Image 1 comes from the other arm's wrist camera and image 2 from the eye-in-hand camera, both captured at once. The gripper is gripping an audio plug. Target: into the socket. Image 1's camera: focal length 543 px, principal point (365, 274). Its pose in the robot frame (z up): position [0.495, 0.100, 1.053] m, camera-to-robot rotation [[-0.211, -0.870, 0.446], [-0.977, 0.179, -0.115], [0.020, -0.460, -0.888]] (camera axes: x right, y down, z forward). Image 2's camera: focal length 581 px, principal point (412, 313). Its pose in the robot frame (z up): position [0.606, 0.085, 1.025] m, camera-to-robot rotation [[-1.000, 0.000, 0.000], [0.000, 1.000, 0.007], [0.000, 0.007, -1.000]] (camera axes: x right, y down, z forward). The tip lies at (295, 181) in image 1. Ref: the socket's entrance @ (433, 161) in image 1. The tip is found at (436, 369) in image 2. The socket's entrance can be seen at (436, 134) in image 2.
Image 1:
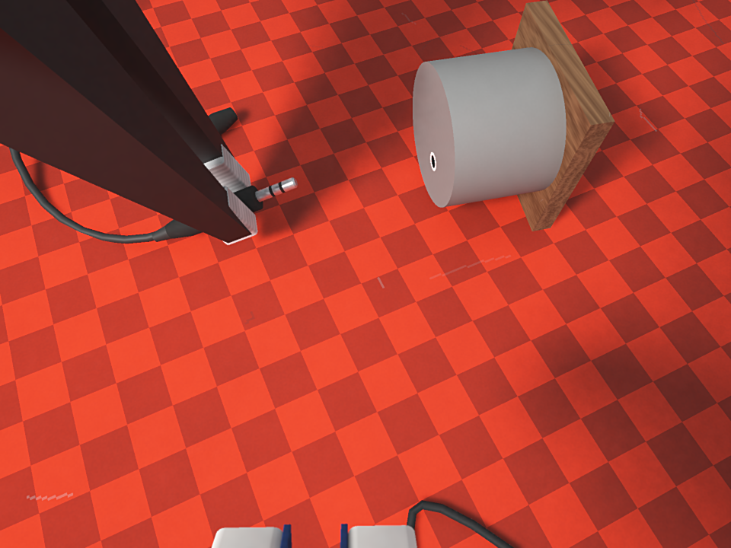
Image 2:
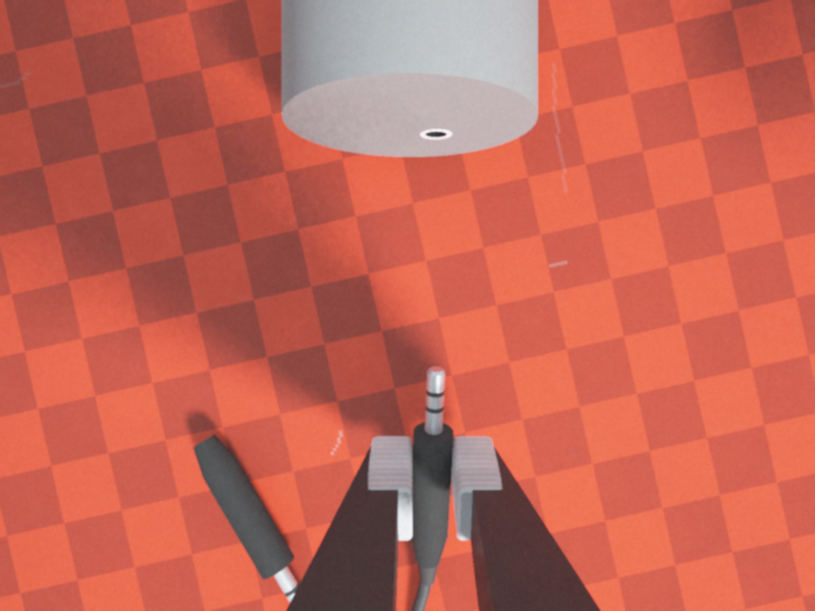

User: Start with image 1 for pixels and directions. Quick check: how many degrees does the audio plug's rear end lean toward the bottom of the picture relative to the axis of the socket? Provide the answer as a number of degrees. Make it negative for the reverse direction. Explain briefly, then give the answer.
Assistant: Tip at (295, 181)
30 mm back along its center line: (213, 214)
If it were straight, that would be at (199, 197)
The difference has a component of 19.4 px toward the bottom of the picture
At about 3.2 px/mm, that's 19.4 / 3.2 = 6.1 mm
Its rear end leans asin(6.1 / 30) = 12° that way, so its tip points toward the top of the picture
=> 12
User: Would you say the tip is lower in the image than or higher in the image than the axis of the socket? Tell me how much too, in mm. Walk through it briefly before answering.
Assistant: Tip at (295, 181), socket at (433, 161)
Gap along the axis ≈ 44.9 mm
Pushed straight in, it lands at (433, 159)
Its miss has a component of 1.7 px toward the top of the picture
Scale that way ≈ 3.14 px/mm
Offset = 1.7 / 3.14 = 0.5 mm
=> higher, 0.5 mm
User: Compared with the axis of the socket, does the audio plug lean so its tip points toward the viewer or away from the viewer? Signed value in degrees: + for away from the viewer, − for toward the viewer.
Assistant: -18
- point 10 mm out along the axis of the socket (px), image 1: (403, 166)
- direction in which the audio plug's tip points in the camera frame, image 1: [0.92, -0.31, -0.23]
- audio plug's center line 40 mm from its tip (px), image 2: (429, 534)
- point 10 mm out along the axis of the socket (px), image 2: (436, 186)
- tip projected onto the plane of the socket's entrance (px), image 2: (436, 132)
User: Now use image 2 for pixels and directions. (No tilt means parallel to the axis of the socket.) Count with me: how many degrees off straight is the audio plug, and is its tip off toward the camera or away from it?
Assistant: 21 degrees, toward the camera.
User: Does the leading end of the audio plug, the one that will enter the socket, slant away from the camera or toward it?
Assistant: toward
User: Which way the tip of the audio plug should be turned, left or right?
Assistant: It should be turned to the left.
